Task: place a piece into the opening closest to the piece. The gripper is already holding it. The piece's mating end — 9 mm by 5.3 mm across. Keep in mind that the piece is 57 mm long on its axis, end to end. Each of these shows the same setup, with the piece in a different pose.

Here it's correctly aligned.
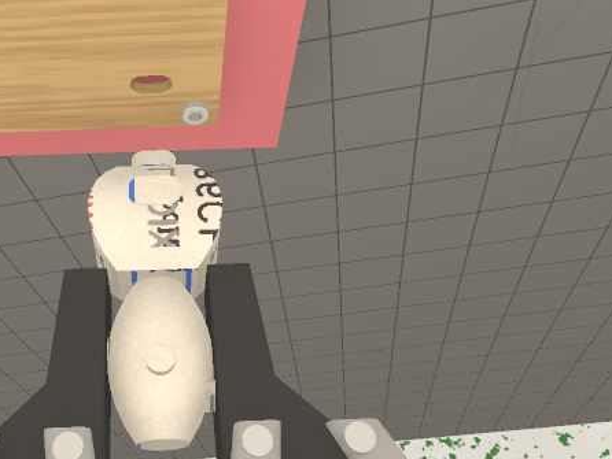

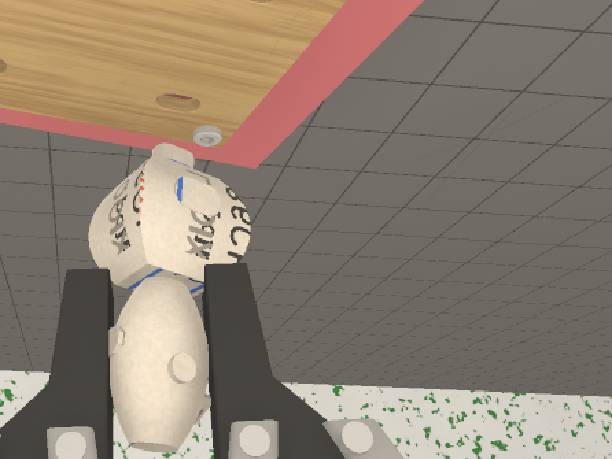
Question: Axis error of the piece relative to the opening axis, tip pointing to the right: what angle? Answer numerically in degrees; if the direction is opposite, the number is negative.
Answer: +2
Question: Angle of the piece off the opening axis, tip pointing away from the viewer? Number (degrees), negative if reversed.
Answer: +6
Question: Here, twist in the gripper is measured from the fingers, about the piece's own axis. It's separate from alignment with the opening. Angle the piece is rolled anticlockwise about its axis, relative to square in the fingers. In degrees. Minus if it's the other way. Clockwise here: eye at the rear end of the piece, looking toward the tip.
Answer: -32
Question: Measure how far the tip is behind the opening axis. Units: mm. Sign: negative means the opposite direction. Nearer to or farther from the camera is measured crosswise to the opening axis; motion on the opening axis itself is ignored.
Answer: +2.5
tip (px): (173, 153)
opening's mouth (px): (178, 103)
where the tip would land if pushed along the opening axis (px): (174, 110)
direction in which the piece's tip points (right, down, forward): [0.07, -0.85, 0.52]
